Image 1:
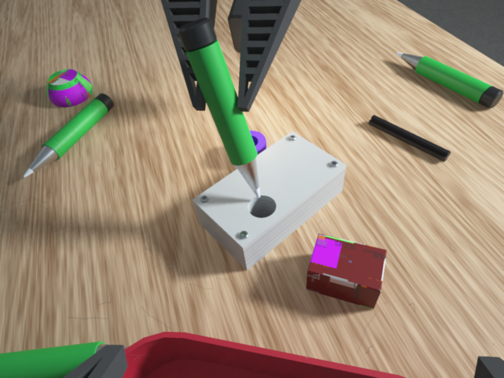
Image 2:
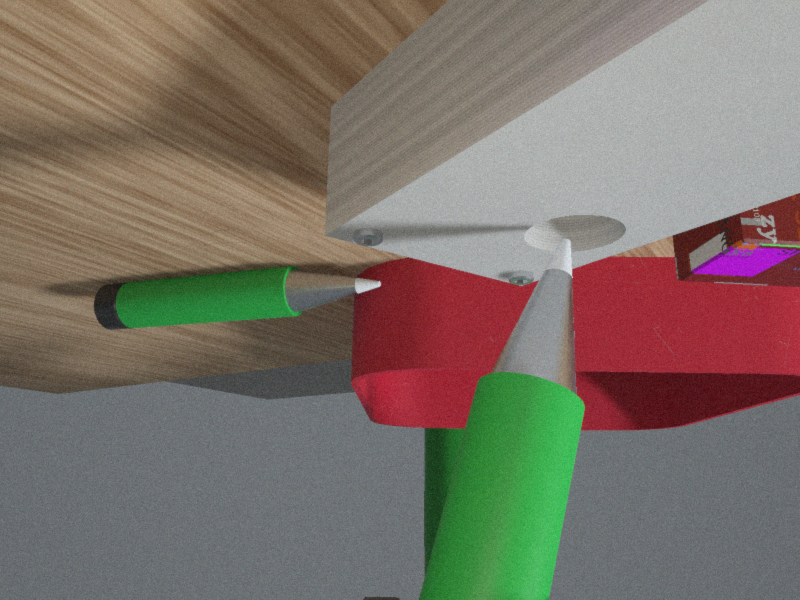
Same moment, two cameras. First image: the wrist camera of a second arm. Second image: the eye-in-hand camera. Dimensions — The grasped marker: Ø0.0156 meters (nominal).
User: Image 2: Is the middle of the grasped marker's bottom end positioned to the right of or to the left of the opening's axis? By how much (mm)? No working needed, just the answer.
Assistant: left, 1.5 mm

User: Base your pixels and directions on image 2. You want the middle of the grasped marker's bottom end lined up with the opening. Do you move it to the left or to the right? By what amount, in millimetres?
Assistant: right, 1.5 mm

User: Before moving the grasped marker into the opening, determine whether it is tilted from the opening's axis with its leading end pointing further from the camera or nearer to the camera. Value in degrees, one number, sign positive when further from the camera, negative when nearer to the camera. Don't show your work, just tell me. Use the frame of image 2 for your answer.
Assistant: +15

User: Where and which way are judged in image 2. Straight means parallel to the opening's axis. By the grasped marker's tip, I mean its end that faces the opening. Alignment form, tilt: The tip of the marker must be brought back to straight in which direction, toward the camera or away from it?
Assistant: The tip must be brought back 15° toward the camera.

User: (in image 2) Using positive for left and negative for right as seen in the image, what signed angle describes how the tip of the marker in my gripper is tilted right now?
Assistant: -13°

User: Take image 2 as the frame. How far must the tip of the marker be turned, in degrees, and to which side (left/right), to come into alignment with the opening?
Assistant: 13 degrees, left

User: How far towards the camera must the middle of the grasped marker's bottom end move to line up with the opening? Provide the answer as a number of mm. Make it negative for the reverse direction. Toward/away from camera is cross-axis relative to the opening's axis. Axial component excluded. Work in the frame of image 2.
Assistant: -4.7

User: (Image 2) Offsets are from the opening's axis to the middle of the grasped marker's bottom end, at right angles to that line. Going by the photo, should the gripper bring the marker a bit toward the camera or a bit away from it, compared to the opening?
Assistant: A bit away from the camera, 4.7 mm.

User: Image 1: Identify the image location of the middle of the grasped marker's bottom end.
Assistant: (258, 197)

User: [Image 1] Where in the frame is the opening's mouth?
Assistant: (261, 206)

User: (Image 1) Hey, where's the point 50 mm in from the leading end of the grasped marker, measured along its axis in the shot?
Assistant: (230, 121)

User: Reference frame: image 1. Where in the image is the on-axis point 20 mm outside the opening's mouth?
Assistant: (259, 183)

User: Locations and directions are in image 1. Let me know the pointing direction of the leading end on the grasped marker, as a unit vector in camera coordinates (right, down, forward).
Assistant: [0.30, 0.79, 0.54]

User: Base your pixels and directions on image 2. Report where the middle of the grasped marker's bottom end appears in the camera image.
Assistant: (565, 241)

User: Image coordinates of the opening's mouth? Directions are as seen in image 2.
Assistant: (574, 234)

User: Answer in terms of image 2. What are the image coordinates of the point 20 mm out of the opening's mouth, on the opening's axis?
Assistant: (581, 349)

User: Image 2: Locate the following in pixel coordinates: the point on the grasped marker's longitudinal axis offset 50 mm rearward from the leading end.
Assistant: (494, 551)

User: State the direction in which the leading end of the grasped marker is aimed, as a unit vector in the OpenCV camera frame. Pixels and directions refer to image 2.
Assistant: [0.29, -0.85, 0.44]

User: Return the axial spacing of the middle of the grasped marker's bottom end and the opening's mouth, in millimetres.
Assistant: 2.9 mm

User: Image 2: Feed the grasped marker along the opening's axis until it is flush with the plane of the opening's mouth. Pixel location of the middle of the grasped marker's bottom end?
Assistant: (564, 224)

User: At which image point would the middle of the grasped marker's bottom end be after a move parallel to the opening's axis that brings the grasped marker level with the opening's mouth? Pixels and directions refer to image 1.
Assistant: (259, 200)
